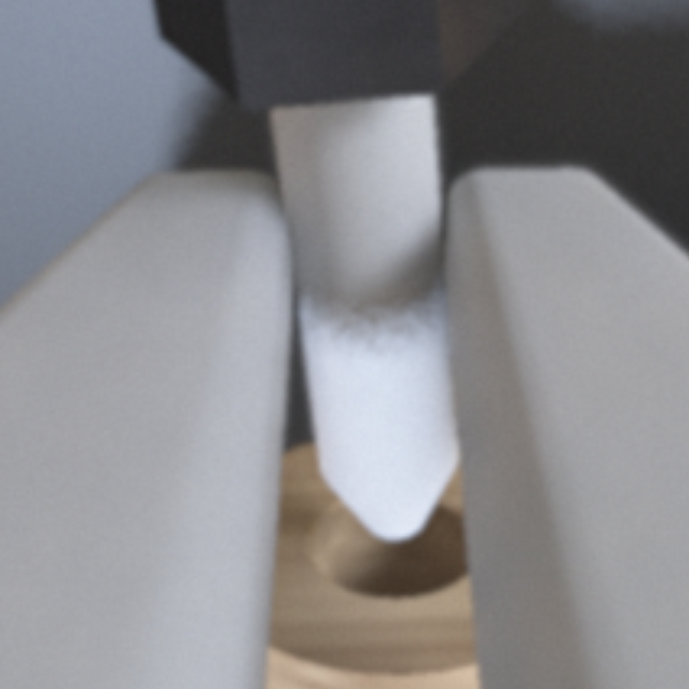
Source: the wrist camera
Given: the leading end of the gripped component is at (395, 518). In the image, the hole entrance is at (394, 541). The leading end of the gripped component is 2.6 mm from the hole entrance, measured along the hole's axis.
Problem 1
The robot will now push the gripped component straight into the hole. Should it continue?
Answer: No. Tilt the gripped component's rear end 4.6° right and 5.3° away from the camera, pivoting on its leading end. Shift the gripped component 1.5 mm away from the camera. Then slide it straight in.
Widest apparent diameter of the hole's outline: 167 px
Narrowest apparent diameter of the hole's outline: 104 px
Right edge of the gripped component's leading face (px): (424, 516)
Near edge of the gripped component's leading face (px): (395, 538)
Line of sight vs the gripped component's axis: 47.6°
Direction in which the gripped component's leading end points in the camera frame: [0.09, 0.81, 0.58]
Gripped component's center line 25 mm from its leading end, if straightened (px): (396, 35)
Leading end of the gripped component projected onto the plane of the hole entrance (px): (395, 560)
